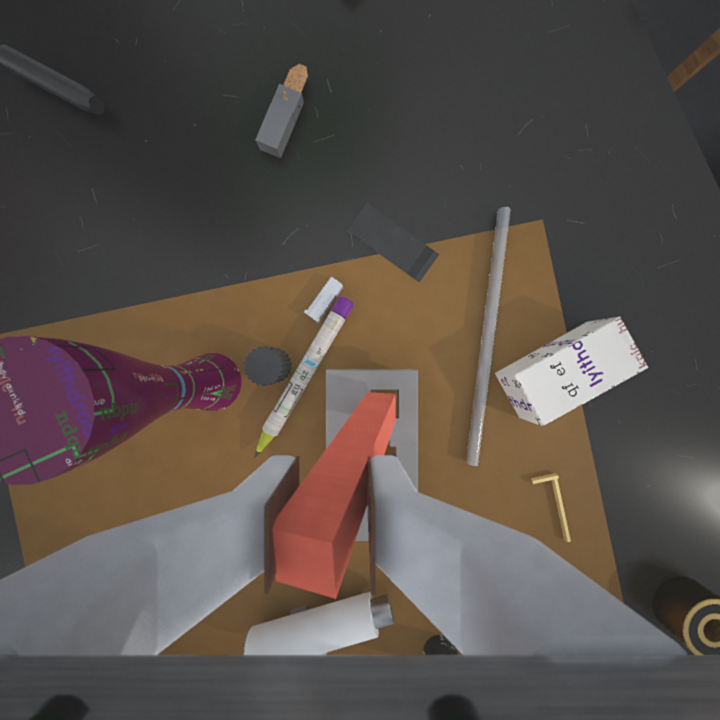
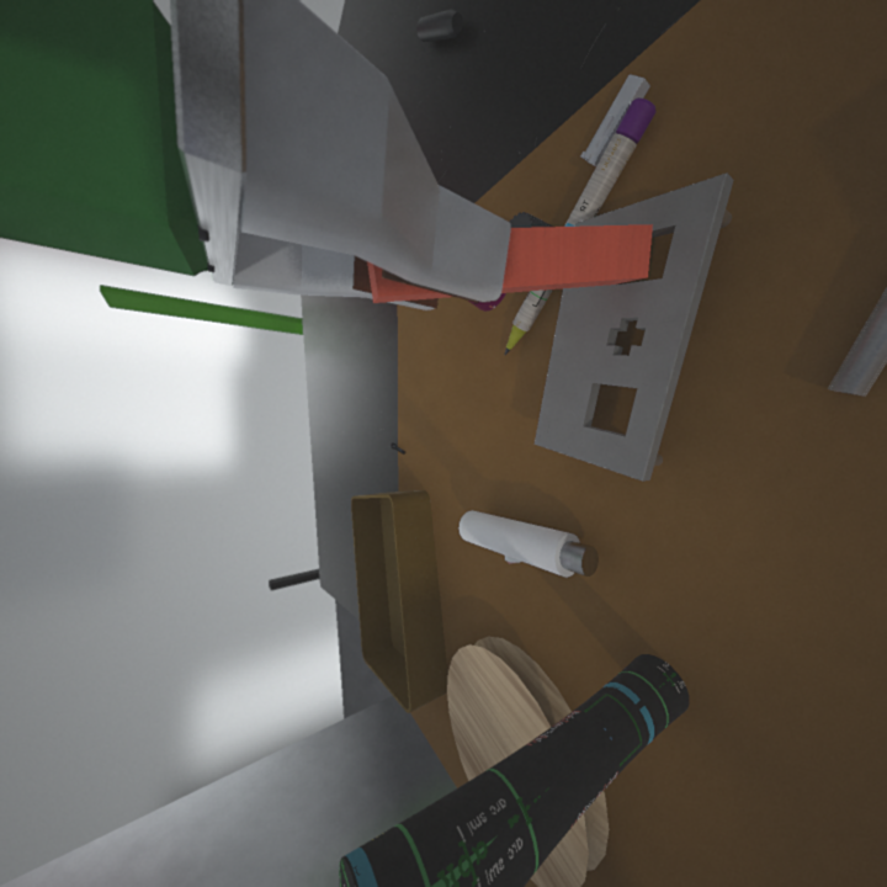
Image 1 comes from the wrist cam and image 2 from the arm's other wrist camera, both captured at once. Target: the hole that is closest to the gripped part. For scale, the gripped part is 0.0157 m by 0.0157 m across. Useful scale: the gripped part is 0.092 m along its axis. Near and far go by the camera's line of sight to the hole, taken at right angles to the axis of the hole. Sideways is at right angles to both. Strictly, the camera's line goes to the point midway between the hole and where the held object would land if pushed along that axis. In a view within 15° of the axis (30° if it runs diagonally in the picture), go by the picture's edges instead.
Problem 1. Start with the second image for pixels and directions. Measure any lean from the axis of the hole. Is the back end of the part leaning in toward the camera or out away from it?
away

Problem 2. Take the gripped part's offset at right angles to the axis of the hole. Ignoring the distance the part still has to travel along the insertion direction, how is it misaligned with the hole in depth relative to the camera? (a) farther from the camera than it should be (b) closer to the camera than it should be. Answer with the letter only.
a

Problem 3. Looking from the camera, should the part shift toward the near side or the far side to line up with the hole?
Near side

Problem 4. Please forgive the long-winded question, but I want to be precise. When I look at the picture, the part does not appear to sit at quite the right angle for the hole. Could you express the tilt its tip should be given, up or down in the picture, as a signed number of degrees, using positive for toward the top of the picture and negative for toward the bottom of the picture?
-20°

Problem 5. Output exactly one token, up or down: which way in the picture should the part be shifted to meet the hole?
up

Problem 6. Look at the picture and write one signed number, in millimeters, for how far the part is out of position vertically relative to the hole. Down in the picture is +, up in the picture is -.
+1.7 mm
